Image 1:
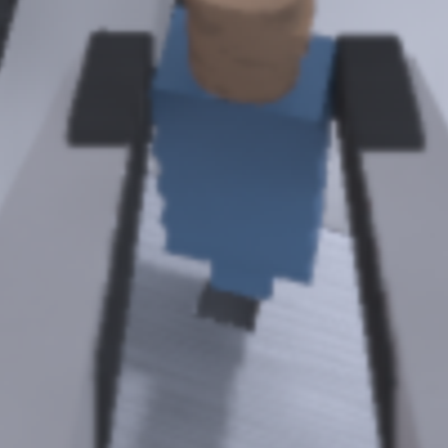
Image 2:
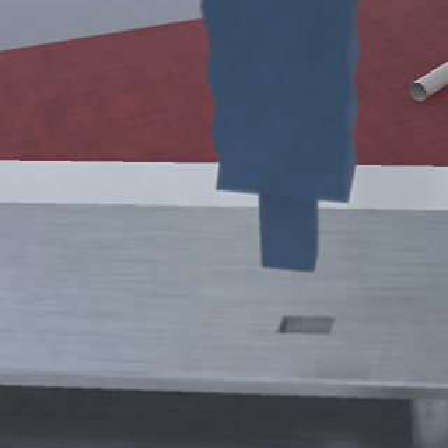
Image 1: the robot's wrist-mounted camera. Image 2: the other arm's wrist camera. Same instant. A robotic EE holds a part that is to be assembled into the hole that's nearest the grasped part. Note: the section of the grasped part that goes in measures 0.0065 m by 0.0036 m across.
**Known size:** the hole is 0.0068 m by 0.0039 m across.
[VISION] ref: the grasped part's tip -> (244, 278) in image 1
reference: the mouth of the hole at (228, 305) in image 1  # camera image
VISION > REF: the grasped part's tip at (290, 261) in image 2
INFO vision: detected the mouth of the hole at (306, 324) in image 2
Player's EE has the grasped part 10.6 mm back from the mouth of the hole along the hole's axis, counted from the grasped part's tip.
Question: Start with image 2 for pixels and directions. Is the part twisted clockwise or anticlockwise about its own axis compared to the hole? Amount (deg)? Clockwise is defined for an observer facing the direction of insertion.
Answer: 2° anticlockwise

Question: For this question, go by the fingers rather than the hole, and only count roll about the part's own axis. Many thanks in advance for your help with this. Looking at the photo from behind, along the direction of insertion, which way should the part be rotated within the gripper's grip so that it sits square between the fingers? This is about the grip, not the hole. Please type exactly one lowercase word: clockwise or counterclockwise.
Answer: counterclockwise

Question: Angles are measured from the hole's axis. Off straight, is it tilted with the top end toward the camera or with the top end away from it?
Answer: Top toward

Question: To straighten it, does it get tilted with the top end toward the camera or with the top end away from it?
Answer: Top away

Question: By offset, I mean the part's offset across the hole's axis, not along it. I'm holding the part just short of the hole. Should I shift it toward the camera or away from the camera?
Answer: I should shift it away from the camera.

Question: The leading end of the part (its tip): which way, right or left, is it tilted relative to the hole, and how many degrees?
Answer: Left, 4°

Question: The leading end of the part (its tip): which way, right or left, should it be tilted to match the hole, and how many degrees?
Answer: Right, 4°
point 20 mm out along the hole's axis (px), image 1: (243, 275)
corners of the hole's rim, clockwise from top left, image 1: (204, 279), (261, 297), (252, 331), (196, 313)
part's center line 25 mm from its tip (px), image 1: (244, 179)
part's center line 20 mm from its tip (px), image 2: (287, 129)
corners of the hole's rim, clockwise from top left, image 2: (284, 315), (334, 316), (328, 333), (277, 331)
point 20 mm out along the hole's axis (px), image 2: (289, 189)
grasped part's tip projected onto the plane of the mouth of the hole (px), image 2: (299, 330)
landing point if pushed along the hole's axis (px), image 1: (236, 294)
